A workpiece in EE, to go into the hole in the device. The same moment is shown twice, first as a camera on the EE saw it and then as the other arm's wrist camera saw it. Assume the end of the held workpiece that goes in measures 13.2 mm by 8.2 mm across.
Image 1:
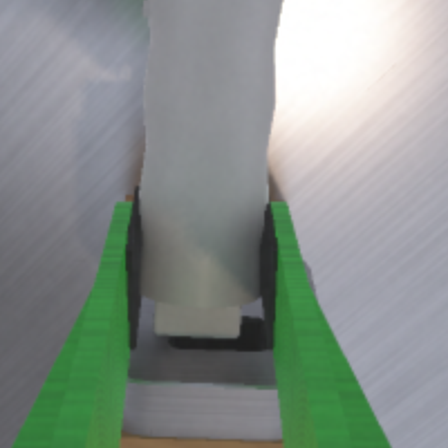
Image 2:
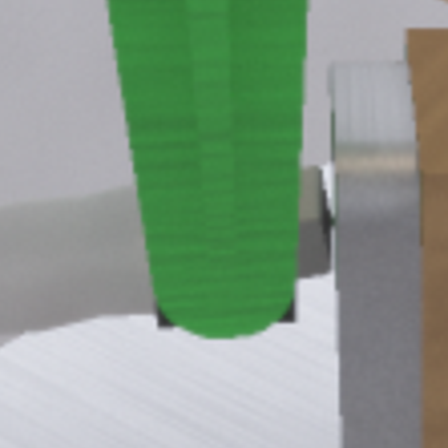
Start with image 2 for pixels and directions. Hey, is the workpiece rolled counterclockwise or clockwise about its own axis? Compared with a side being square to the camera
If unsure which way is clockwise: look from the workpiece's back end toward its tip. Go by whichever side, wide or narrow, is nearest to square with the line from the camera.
Clockwise
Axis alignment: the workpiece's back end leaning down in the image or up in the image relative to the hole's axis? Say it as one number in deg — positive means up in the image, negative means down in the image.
-8
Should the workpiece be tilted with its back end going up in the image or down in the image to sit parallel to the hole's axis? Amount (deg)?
Up, 8°
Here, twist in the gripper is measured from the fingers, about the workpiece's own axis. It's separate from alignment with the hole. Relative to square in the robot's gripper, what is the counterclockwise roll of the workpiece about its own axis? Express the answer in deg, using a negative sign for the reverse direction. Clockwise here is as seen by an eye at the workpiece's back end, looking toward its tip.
0
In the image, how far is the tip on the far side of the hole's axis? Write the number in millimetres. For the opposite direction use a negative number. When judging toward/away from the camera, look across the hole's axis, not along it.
-3.1
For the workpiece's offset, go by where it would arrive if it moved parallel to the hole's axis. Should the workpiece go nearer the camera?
No
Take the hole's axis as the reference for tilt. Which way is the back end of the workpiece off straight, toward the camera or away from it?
Away from the camera, by 5°.
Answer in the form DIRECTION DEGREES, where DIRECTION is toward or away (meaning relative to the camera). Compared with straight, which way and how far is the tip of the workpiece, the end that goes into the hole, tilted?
toward 5
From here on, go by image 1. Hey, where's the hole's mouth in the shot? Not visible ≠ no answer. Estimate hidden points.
(218, 332)
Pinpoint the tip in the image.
(196, 326)
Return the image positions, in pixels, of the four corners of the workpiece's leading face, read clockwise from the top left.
(157, 315), (234, 319), (237, 338), (155, 334)
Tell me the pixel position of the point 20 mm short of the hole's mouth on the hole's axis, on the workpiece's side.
(225, 217)
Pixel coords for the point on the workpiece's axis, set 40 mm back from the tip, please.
(211, 69)
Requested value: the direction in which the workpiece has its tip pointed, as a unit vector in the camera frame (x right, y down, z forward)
[-0.06, 0.95, 0.30]
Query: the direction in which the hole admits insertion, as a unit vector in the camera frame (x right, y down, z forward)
[-0.04, 0.89, 0.45]
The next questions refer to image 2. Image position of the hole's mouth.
(333, 204)
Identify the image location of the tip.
(326, 218)
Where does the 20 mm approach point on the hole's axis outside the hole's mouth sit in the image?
(166, 208)
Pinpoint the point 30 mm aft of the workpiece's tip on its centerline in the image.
(80, 257)
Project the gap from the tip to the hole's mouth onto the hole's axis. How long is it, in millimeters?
0.9 mm
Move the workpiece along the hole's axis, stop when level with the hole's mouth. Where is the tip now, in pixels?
(333, 218)
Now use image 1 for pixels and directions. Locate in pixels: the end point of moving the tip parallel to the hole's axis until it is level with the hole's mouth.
(195, 331)
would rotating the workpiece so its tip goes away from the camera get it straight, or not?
yes
